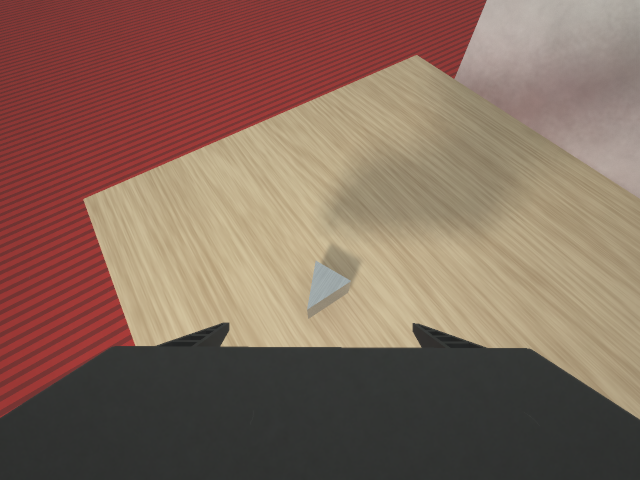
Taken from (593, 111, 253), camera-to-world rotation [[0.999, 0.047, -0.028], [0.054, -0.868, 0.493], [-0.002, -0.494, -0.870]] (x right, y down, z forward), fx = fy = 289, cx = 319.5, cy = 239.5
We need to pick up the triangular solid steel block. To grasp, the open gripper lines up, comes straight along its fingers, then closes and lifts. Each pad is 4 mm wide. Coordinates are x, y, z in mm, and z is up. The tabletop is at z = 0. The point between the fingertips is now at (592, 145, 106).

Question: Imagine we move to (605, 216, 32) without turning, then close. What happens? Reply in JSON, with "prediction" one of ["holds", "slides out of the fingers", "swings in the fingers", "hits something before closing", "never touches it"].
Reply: {"prediction": "never touches it"}

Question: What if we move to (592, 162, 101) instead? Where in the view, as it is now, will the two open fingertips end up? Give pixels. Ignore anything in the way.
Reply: (238, 295) and (406, 296)

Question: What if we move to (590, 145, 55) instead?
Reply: (248, 344) and (388, 344)

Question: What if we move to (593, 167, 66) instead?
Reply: (255, 306) and (394, 306)

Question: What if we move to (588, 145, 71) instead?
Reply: (240, 339) and (391, 340)
